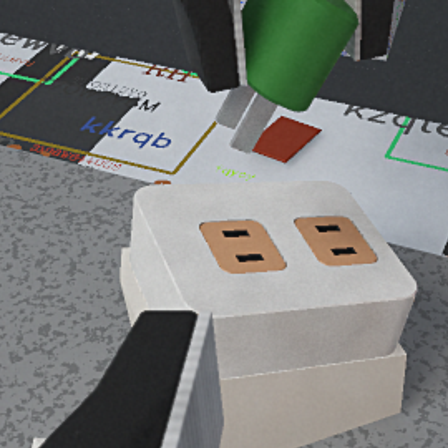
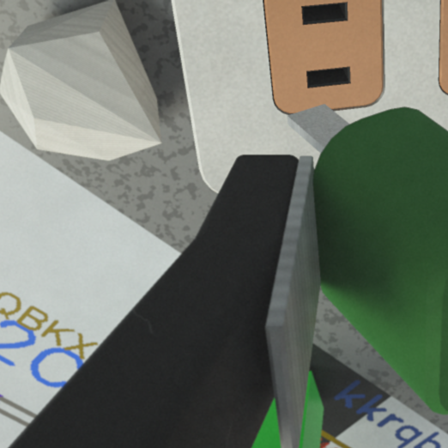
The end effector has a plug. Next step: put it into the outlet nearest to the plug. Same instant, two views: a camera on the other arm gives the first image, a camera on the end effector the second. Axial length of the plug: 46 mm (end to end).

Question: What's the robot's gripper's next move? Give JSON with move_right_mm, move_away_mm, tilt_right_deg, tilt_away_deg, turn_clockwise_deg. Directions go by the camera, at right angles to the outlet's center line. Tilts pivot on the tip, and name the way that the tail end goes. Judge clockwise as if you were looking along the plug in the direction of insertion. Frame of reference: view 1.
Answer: {"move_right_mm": 8.5, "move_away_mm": 3.6, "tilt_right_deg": -19, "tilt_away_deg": -8, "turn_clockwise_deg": 0}
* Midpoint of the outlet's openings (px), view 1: (242, 245)
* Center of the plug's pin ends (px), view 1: (231, 137)
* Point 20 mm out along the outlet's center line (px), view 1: (253, 189)
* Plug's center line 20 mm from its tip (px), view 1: (266, 74)
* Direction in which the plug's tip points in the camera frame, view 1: [-0.54, 0.69, 0.48]
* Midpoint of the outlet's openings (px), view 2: (326, 46)
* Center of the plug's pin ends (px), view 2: (307, 149)
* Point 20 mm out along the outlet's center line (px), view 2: (346, 94)
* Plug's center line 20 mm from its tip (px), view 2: (379, 213)
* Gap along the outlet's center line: 36.8 mm
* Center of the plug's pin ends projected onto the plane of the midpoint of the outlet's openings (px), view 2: (277, 49)
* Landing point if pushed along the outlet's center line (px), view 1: (214, 246)
